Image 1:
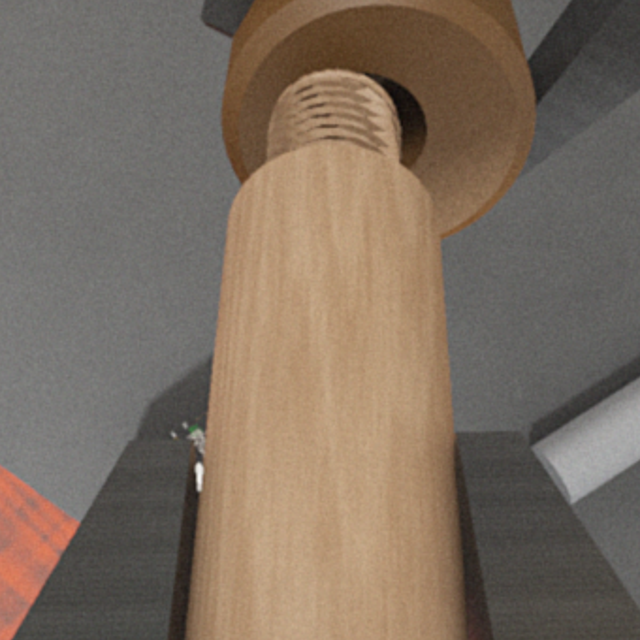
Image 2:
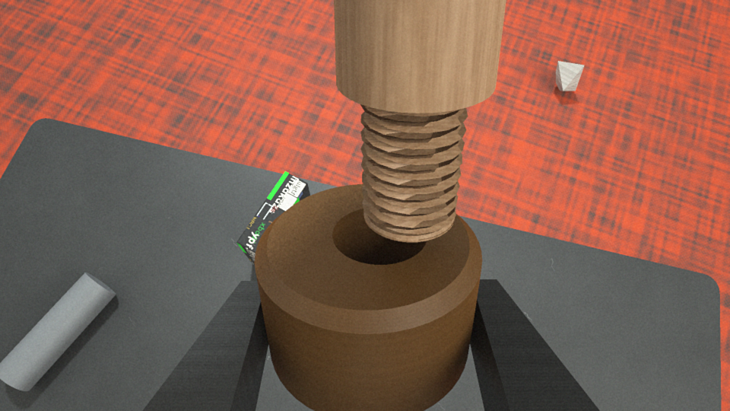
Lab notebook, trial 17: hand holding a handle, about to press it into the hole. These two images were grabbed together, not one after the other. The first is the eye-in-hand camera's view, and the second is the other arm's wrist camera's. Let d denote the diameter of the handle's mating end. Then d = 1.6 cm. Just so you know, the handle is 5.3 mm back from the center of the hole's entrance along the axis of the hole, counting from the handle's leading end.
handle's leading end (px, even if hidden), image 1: (334, 124)
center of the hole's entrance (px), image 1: (360, 132)
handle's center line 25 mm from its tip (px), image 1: (332, 242)
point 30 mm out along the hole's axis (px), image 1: (362, 272)
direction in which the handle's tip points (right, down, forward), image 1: [0.03, -0.59, 0.81]
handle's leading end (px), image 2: (408, 215)
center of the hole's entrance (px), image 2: (379, 233)
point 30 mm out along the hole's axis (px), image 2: (380, 69)
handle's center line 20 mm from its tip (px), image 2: (413, 105)
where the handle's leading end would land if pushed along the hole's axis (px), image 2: (407, 240)
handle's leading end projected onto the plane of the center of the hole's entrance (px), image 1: (334, 103)
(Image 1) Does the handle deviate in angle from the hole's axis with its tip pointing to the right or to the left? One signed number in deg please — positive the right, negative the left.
0.0
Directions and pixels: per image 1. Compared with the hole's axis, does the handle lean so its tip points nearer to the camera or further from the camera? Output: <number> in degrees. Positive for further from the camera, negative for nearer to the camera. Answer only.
0.0
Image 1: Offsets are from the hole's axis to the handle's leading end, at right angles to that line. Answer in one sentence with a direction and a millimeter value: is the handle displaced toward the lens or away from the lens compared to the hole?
It is displaced 4.2 mm toward the lens.
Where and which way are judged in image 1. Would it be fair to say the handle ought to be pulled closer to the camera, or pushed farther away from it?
pushed
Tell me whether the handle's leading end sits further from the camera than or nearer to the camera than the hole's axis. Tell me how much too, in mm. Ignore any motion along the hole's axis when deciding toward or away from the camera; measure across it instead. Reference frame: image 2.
1.8 mm nearer
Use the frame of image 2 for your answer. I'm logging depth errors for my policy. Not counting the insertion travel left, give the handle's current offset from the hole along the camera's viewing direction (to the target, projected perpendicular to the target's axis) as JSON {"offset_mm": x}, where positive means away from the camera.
{"offset_mm": -1.8}
